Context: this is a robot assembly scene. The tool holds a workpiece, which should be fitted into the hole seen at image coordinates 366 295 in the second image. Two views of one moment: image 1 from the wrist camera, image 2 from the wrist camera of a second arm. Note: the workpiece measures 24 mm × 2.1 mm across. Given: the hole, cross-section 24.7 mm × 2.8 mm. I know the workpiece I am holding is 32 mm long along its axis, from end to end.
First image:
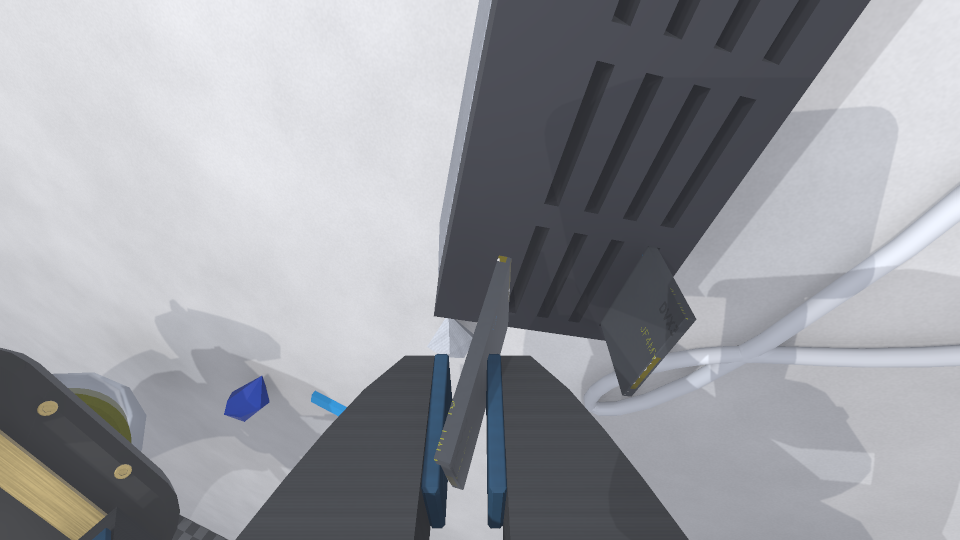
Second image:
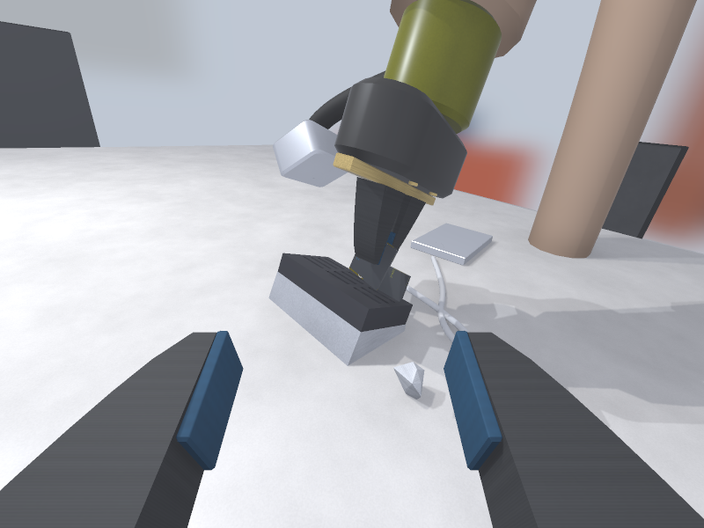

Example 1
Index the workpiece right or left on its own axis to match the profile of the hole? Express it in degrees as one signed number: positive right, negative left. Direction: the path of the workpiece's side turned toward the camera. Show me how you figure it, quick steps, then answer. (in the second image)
Across its leading end, its midline runs from (349, 268) to (376, 290)
Matched to the hole, that would run from (352, 267) to (374, 291)
So it's rolled about 12° right
So: -12
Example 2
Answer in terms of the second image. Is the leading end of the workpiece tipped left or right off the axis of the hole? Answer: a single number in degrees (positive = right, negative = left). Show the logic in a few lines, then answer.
Leading end at (363, 278)
10 mm back along its center line: (368, 267)
If it were straight, that would be at (367, 264)
The difference has a component of 1.6 px right
At about 1.58 px/mm, that's 1.6 / 1.58 = 1.0 mm
Its back end leans asin(1.0 / 10) = 6° that way, so its leading end points left
So: -6
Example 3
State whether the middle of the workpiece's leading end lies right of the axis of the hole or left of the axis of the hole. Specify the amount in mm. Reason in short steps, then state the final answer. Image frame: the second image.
Leading end at (363, 278), hole at (366, 295)
Gap along the axis ≈ 10.4 mm
Pushed straight in, it lands at (358, 293)
Its miss has a component of 8.7 px left
Scale that way ≈ 1.52 px/mm
Offset = 8.7 / 1.52 = 5.7 mm
So: 5.7 mm left
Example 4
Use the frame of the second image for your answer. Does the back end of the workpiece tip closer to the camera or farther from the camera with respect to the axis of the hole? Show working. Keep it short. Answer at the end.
If it were straight, the workpiece would be seen about 76° from end-on
It's seen about 55° from end-on
Its back end leans 76 - 55 = 21° closer to the camera, so its leading end points farther from the camera
So: Closer
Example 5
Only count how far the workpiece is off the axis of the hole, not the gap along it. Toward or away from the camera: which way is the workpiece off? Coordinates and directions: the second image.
Toward the camera
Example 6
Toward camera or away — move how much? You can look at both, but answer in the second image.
2.9 mm away from the camera.
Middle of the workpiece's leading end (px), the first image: (504, 294)
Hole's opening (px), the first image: (525, 273)
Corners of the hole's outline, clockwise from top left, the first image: (535, 225), (549, 228), (515, 313), (504, 311)
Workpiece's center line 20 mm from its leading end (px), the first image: (474, 397)
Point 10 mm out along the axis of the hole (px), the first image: (529, 307)
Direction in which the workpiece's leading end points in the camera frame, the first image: [0.27, -0.79, 0.55]
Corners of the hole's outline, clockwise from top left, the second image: (352, 287), (355, 287), (381, 303), (379, 303)
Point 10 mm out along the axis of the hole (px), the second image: (371, 281)
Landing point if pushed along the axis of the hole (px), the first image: (501, 259)
